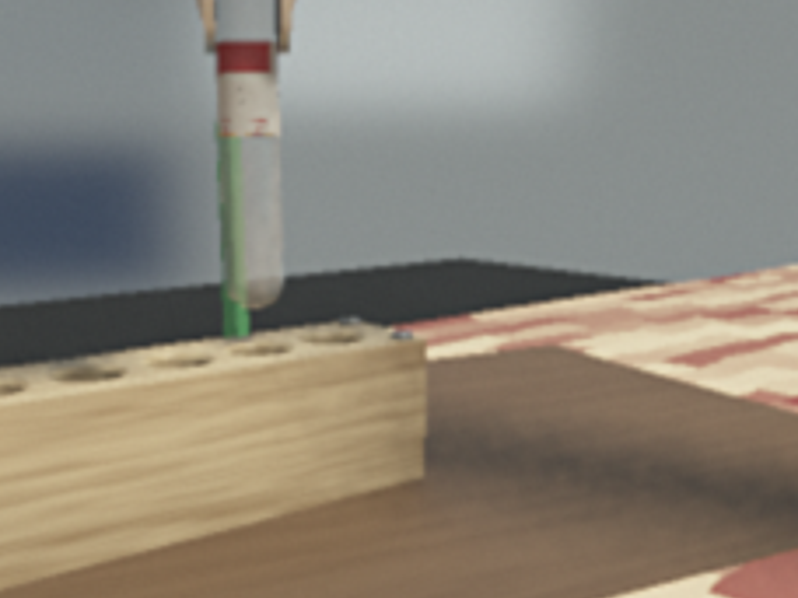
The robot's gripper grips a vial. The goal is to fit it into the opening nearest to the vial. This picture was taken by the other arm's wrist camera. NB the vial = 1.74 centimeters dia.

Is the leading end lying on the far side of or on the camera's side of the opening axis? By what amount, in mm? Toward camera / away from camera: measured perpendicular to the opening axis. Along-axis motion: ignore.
Unclear from this view: somewhere between 2.0 mm to the camera's side and 19.0 mm to the far side. A closer look or another angle would help.
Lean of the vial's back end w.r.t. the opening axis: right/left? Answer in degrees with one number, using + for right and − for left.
0
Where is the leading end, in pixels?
(254, 307)
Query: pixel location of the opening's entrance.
(259, 348)
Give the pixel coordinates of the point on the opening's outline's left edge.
(228, 349)
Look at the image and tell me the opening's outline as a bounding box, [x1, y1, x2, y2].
[228, 342, 289, 355]
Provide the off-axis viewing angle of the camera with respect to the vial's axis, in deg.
81 degrees
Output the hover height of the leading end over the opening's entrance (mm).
11.2 mm
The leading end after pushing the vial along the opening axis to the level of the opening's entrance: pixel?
(256, 343)
